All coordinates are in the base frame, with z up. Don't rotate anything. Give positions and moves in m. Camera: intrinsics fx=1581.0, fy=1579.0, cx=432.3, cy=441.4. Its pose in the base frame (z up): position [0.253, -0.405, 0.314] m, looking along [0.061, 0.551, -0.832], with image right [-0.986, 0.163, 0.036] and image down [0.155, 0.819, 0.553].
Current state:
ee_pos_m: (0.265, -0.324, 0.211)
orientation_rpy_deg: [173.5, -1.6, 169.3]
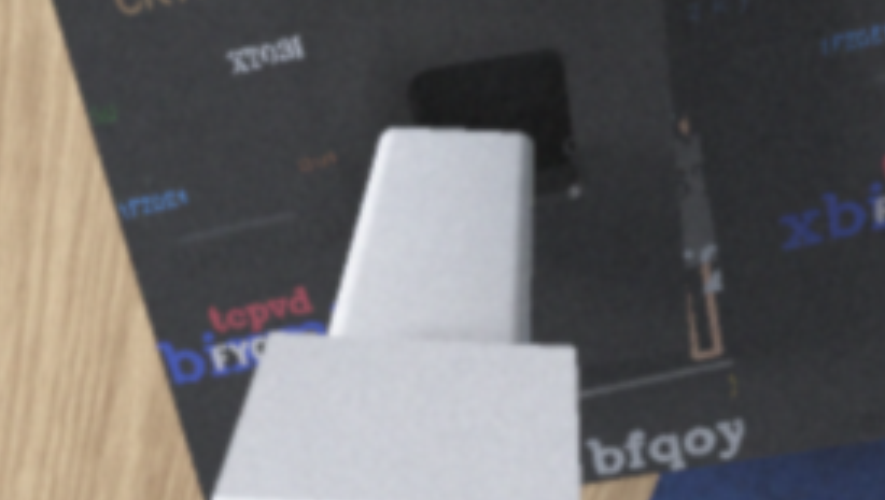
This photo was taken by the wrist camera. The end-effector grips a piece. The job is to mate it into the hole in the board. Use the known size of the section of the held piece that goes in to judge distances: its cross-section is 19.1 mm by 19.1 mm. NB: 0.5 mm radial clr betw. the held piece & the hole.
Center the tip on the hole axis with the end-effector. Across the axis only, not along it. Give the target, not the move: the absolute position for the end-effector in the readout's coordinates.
(0.258, -0.326, 0.211)

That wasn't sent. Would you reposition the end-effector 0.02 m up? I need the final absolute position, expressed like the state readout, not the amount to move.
(0.265, -0.324, 0.231)
